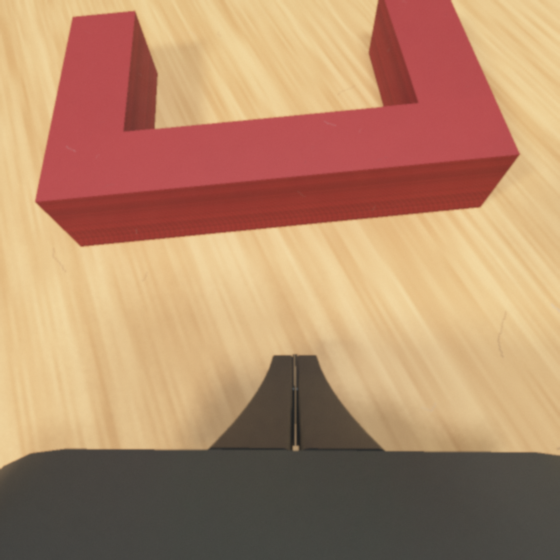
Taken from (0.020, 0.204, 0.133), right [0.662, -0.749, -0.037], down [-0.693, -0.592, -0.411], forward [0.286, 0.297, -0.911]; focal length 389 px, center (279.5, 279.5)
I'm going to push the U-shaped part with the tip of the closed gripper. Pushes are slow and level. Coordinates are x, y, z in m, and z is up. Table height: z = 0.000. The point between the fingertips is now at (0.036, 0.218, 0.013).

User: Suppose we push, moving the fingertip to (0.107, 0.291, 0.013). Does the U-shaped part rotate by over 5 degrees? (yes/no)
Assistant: no
